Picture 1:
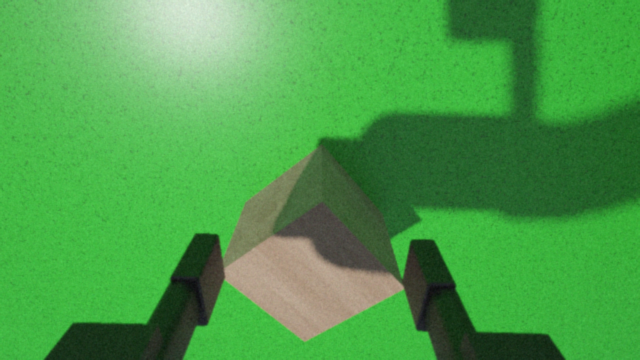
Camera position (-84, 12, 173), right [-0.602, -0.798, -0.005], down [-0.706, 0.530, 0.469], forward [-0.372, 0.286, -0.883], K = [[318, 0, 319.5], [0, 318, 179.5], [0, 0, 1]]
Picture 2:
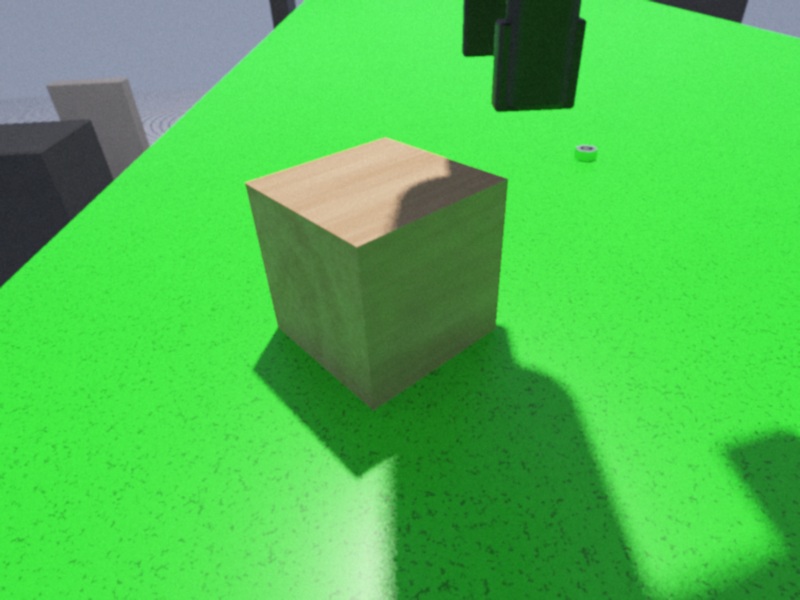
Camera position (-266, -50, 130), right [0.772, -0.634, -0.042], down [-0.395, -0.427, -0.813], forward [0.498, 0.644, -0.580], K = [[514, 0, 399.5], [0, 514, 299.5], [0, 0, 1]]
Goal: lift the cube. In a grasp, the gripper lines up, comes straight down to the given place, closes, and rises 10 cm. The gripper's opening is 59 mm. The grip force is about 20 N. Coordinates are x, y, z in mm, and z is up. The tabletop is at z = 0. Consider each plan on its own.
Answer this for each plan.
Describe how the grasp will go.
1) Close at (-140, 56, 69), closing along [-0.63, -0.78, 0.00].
The fingers miss it, and close on air.
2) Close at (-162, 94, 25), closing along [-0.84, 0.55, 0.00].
A finger hits the cube on the way in.
